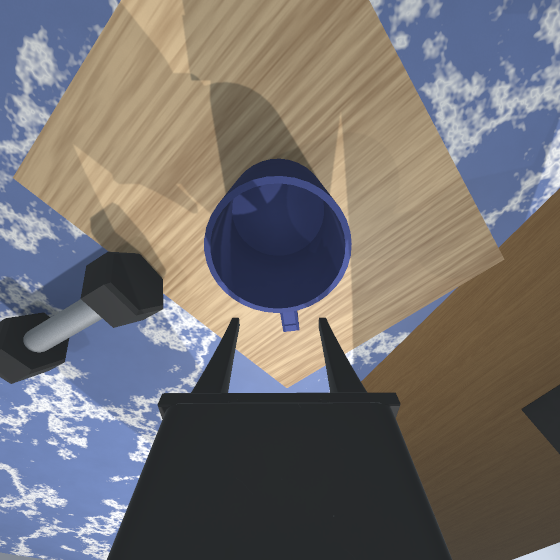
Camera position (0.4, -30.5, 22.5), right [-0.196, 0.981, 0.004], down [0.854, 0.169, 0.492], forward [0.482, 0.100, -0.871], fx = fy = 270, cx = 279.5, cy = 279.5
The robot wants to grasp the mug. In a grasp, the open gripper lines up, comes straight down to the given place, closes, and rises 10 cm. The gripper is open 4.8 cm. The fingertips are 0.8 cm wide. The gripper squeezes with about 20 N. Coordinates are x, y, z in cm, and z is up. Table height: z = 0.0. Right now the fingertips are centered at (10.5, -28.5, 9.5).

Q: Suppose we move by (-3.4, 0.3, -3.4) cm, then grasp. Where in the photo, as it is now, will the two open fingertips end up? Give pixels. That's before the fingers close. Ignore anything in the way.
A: (257, 248) and (330, 248)

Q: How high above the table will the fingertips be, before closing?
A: 6.0 cm

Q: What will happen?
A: A finger hits the mug on the way in.

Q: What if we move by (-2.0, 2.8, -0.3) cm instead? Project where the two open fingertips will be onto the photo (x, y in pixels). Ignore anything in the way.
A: (292, 299) and (373, 299)

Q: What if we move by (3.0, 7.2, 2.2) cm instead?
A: (344, 399) and (422, 399)

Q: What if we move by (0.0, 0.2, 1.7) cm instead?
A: (239, 342) and (326, 341)

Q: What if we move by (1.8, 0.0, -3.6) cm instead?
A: (242, 310) and (305, 310)
